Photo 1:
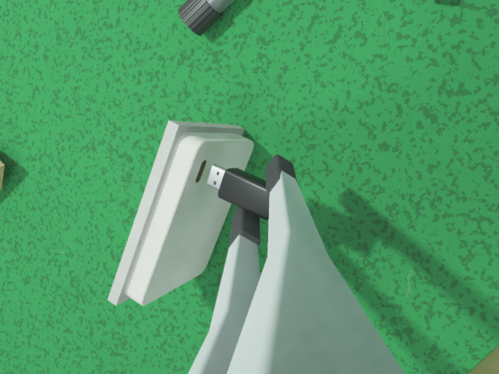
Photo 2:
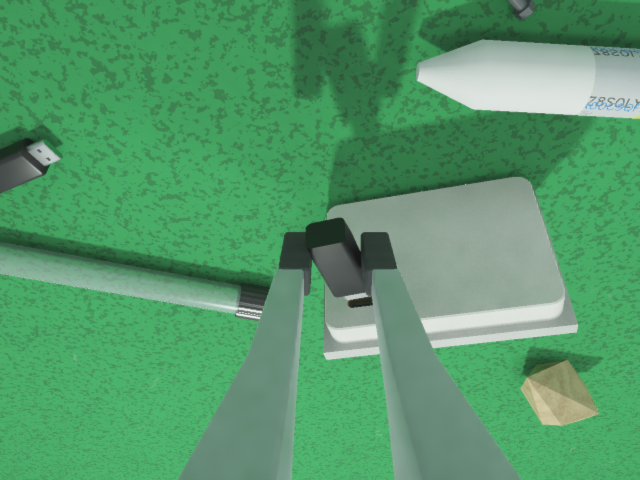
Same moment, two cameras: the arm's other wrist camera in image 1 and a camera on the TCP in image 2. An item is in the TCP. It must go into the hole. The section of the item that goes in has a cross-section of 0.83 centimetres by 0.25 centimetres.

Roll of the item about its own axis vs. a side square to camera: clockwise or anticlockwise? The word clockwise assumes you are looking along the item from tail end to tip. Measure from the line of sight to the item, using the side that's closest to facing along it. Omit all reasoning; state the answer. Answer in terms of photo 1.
anticlockwise
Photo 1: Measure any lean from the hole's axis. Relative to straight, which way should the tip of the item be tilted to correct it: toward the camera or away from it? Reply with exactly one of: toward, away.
toward
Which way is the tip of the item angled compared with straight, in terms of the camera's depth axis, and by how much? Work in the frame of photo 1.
Away from the camera, 5.0°
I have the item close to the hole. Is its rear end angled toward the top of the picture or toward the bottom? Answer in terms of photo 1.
Top
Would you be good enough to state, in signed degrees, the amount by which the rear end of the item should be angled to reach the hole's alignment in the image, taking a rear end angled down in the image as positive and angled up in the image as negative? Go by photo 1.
+2.1°
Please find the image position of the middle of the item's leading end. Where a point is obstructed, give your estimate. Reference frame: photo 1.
(210, 174)
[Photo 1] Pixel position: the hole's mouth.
(201, 171)
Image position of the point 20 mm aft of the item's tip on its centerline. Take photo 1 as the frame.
(258, 196)
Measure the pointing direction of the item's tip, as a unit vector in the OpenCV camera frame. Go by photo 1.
[-0.84, -0.38, 0.39]
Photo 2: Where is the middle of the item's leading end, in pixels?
(357, 295)
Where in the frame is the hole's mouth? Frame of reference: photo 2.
(362, 302)
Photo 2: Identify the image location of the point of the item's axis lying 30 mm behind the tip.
(327, 237)
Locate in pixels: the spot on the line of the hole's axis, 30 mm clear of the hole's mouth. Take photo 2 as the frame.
(340, 238)
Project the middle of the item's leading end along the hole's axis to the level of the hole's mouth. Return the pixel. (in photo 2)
(360, 302)
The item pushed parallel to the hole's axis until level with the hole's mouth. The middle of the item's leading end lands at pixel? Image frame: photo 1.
(201, 169)
